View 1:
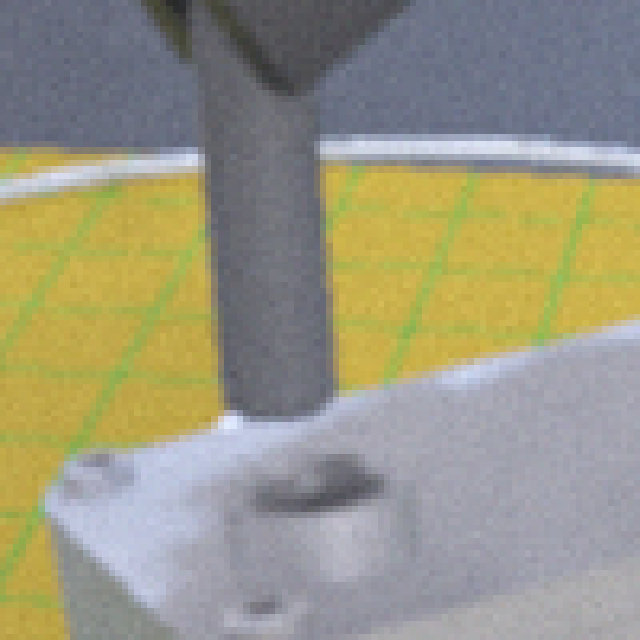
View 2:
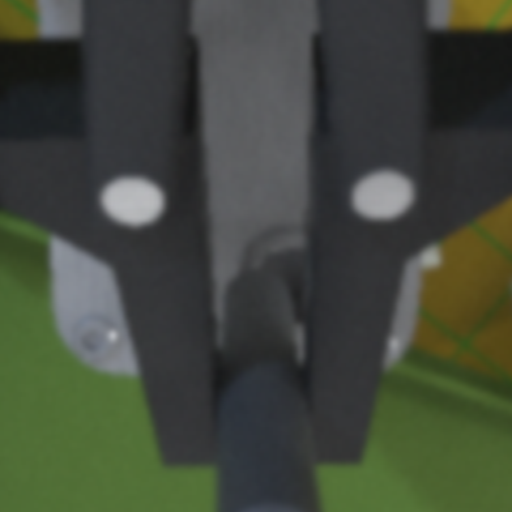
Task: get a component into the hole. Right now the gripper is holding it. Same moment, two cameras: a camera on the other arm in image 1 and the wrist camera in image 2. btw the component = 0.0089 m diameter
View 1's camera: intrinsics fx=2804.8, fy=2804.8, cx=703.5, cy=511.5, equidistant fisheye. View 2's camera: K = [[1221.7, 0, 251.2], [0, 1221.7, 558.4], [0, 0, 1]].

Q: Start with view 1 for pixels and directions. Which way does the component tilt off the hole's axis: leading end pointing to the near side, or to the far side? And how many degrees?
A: Near side, 0.5°

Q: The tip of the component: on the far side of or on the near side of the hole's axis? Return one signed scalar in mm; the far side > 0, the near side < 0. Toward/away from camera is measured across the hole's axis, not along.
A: 4.3
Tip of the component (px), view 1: [280, 408]
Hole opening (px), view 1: [316, 483]
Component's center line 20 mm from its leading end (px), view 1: [260, 148]
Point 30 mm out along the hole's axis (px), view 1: [262, 89]
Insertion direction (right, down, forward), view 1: [0.09, 0.93, 0.36]
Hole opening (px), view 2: [291, 288]
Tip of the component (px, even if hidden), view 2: [256, 302]
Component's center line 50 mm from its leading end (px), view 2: [265, 451]
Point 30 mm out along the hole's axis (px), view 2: [299, 375]
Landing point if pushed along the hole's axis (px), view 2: [256, 290]
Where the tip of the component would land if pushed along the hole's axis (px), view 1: [289, 467]
